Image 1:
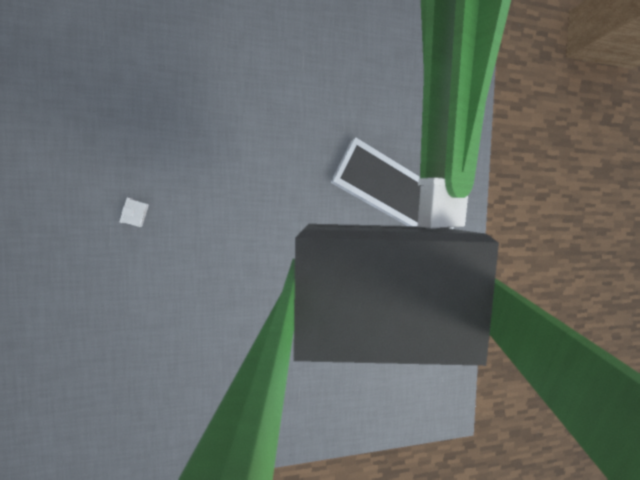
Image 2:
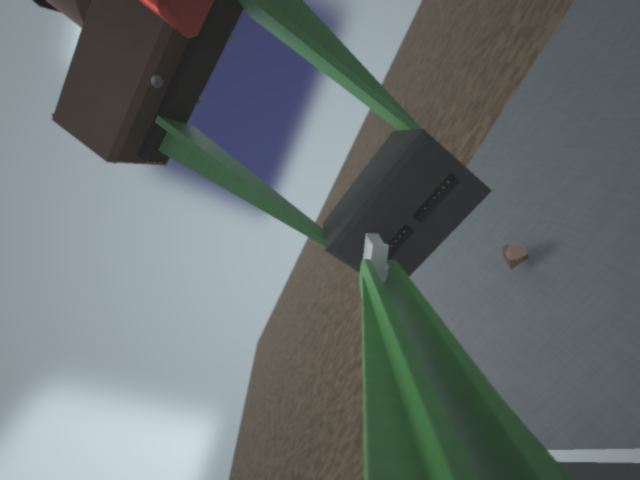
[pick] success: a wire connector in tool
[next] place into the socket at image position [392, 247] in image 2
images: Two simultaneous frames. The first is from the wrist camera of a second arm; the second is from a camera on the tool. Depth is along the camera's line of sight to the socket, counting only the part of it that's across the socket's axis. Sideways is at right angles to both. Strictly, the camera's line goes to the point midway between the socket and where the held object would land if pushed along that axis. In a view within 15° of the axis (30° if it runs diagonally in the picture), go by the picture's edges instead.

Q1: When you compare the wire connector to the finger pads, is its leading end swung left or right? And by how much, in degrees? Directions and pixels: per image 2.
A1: Unclear from this view: probably between 34° left and 15° right. I'd look again from closer, or from another side.

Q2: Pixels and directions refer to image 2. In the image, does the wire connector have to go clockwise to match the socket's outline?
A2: Yes.

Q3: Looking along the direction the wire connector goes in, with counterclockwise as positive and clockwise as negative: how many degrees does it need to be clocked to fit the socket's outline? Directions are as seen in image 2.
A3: -34°

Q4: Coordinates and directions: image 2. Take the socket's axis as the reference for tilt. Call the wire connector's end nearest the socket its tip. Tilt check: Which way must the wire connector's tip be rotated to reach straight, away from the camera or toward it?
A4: The tip must be rotated 2° toward the camera.

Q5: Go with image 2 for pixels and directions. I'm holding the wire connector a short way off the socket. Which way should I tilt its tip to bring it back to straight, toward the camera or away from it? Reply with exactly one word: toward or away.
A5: toward

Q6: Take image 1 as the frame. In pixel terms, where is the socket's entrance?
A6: (410, 228)

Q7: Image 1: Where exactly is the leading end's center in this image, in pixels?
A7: (442, 226)

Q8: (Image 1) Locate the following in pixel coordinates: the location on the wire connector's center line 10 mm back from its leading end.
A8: (444, 197)

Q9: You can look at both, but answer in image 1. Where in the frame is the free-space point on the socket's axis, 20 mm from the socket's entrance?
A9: (414, 171)

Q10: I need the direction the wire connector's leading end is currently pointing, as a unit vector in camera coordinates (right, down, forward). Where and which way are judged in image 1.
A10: [-0.02, 0.99, 0.15]

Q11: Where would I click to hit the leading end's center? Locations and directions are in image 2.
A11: (369, 256)

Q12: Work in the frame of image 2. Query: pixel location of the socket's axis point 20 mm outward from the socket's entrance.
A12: (409, 270)

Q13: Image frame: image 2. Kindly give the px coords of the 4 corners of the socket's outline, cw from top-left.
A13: (405, 223), (415, 231), (380, 269), (371, 262)

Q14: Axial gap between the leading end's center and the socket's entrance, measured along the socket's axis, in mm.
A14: 1.0 mm

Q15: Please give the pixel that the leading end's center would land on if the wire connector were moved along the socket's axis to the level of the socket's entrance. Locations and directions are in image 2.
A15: (368, 255)

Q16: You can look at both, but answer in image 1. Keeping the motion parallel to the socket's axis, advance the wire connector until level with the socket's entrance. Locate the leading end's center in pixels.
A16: (441, 229)
